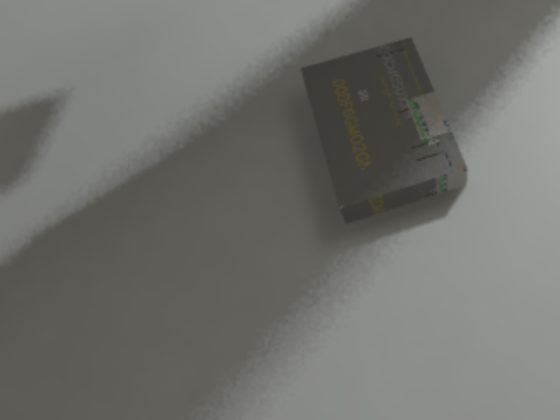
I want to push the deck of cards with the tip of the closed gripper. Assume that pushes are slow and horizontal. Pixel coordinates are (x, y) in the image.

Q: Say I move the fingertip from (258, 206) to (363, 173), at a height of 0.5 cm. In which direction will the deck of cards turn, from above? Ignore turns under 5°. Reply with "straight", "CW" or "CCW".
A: CCW
